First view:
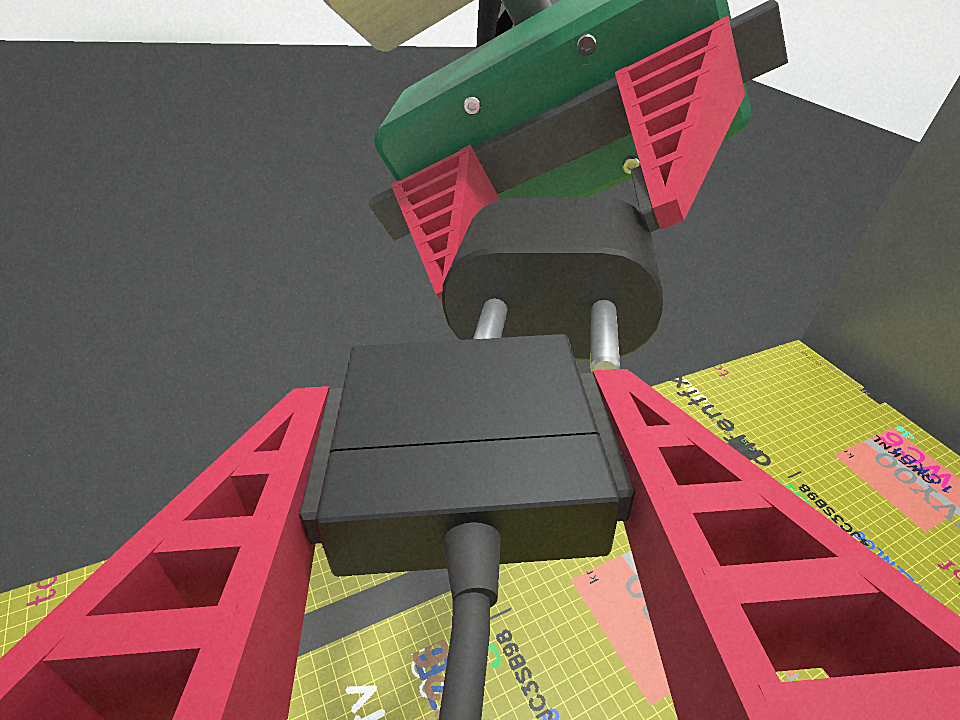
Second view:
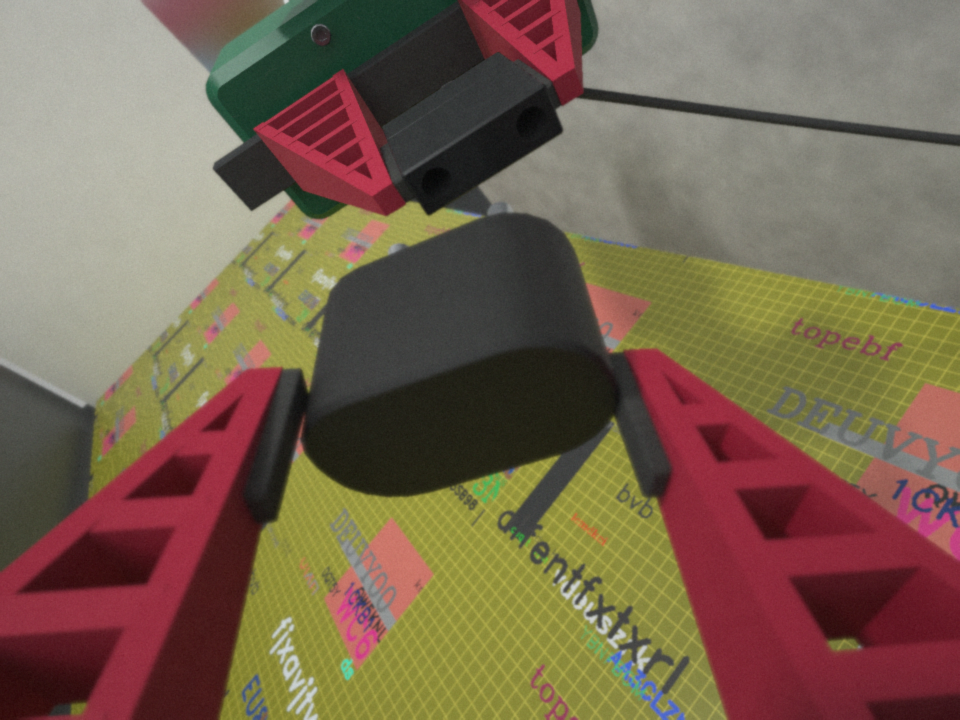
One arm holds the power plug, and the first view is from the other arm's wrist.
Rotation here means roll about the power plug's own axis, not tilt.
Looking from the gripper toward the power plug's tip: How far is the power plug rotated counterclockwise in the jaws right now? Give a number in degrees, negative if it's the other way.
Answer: 23.0
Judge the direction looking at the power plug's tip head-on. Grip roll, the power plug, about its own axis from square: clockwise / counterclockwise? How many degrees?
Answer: clockwise, 23.0°
